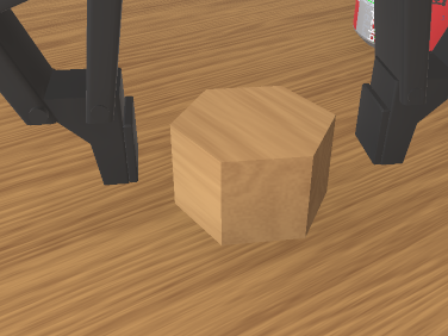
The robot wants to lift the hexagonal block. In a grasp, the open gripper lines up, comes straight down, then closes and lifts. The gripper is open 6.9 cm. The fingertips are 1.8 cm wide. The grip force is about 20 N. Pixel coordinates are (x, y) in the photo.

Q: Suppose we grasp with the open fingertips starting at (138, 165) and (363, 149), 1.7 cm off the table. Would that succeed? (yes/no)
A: yes
